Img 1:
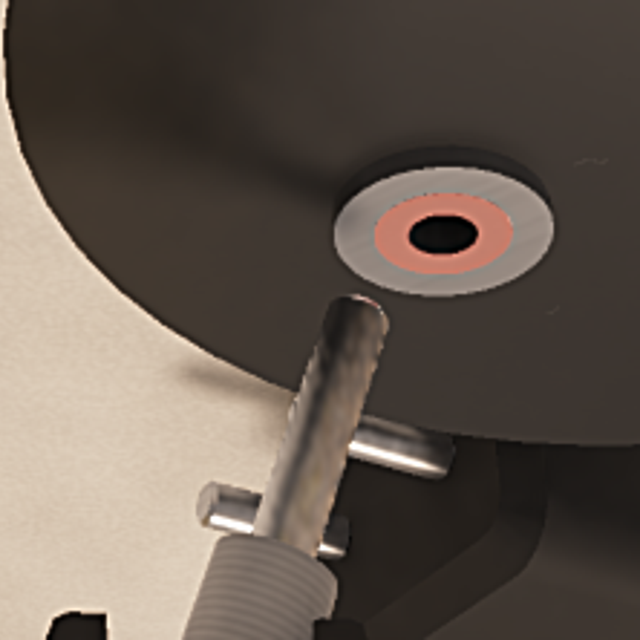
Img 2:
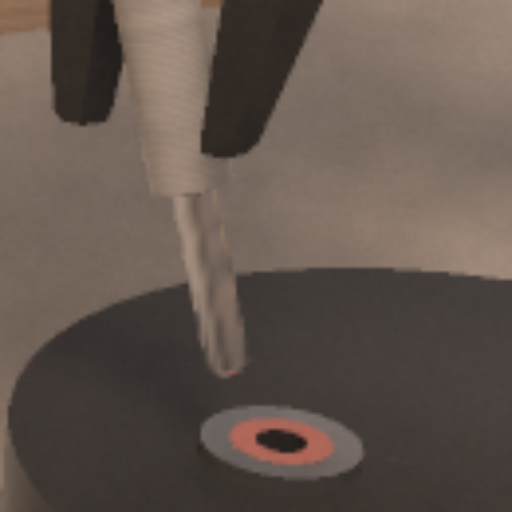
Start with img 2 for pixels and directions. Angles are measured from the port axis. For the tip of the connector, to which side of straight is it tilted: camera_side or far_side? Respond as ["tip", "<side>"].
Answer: ["tip", "camera_side"]
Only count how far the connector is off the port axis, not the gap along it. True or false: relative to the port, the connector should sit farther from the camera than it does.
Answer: False
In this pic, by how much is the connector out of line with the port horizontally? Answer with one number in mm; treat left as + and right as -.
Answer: +5.4 mm
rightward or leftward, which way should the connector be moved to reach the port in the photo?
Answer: rightward
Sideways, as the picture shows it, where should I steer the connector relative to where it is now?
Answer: Further right
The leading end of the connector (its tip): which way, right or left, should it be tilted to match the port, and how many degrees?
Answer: Left, 17°
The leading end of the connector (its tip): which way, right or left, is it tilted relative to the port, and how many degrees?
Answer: Right, 17°
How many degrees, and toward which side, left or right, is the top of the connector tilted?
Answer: 17 degrees, left
